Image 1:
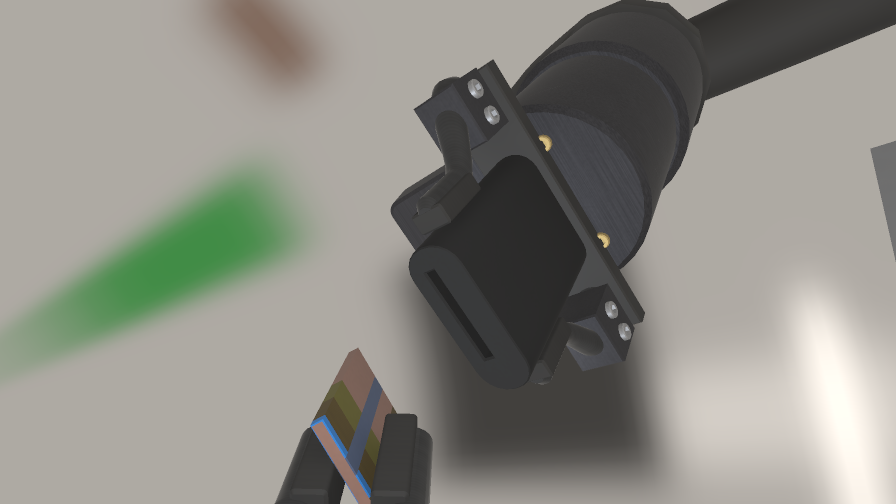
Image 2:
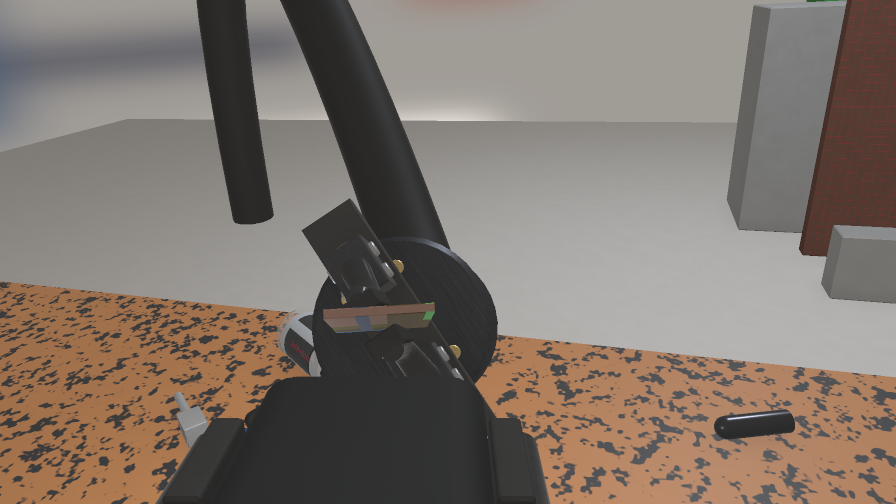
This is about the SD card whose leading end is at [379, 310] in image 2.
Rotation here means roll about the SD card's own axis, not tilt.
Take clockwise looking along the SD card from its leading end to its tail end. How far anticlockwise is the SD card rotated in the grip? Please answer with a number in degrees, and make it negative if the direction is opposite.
-30

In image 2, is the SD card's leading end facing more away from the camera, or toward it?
Toward
